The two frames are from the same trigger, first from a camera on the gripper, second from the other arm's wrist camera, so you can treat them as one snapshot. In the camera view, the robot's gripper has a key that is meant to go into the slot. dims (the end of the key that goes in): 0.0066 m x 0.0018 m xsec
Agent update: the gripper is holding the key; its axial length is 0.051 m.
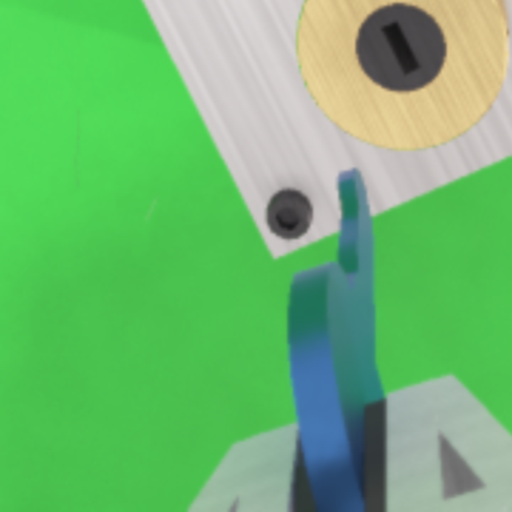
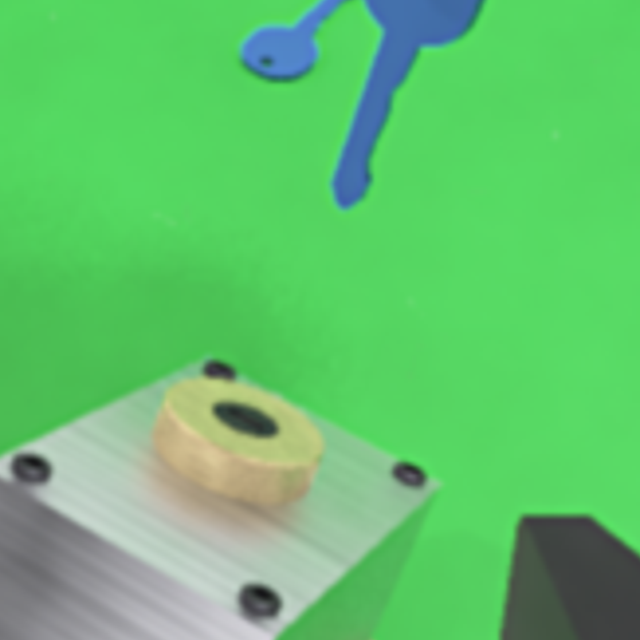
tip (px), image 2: (343, 207)
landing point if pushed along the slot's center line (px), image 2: (259, 427)
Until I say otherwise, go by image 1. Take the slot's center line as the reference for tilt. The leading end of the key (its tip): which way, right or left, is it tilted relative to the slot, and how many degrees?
Left, 5°
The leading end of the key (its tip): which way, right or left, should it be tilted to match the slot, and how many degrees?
Right, 5°
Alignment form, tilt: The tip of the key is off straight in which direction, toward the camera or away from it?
The tip is off straight by 6° away from the camera.
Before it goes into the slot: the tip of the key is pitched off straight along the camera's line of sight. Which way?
Away from the lens
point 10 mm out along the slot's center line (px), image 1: (394, 78)
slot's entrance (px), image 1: (400, 47)
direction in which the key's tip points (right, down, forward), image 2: [-0.27, 0.76, 0.60]
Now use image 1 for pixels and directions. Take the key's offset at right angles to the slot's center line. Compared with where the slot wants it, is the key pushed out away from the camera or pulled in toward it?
Pulled in
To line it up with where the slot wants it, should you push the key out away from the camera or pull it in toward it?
Push out
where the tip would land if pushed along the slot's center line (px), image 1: (392, 29)
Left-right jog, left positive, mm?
-2 mm
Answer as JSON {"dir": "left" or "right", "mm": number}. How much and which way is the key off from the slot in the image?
{"dir": "left", "mm": 2}
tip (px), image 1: (355, 183)
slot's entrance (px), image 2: (245, 419)
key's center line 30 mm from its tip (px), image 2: (402, 40)
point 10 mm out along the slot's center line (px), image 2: (264, 369)
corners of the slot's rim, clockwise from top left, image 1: (380, 28), (397, 20), (421, 67), (404, 75)
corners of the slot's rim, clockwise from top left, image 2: (225, 411), (231, 408), (266, 427), (260, 430)
